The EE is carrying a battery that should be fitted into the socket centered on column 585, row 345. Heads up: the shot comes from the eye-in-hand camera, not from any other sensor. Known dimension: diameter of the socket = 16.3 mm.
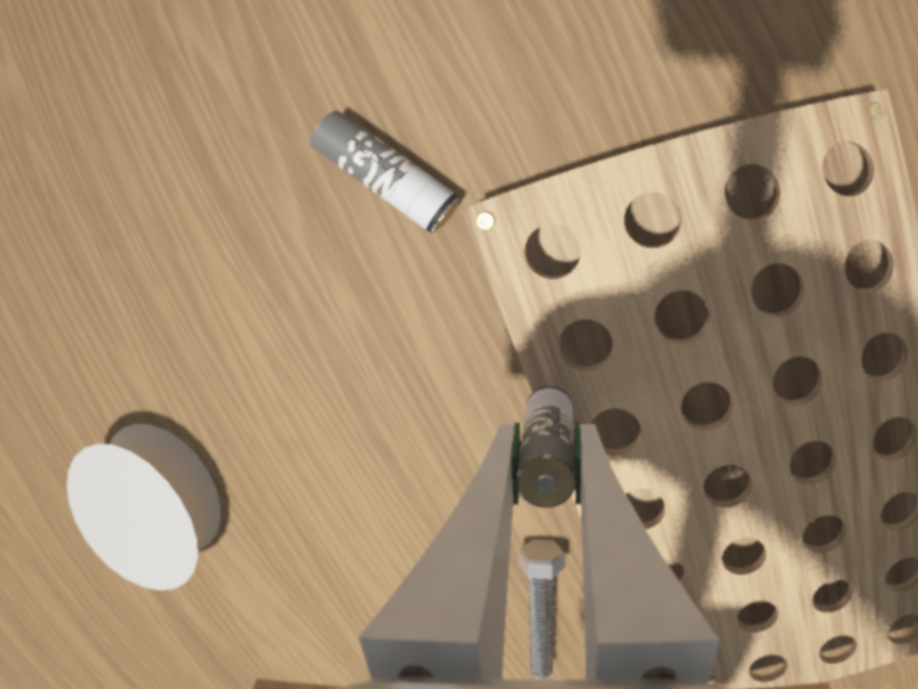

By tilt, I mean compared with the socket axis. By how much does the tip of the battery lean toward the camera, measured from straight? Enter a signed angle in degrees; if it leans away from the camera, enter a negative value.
-3°

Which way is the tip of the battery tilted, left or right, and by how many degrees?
Left, 4 degrees

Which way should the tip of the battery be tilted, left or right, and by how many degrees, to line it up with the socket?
Right, 4 degrees

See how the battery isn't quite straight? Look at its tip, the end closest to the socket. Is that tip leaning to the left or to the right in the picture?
Left

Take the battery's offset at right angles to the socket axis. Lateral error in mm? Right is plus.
-7.5 mm

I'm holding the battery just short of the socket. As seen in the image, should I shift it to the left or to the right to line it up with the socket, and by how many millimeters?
To the right, 7.5 mm

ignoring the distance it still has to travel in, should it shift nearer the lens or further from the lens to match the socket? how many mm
nearer the lens, 21.2 mm

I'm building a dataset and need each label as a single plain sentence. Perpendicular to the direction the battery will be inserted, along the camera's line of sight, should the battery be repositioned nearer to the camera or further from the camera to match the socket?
It should be repositioned nearer to the camera.

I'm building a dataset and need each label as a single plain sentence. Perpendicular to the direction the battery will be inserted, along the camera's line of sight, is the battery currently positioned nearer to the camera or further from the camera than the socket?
It is positioned further from the camera.
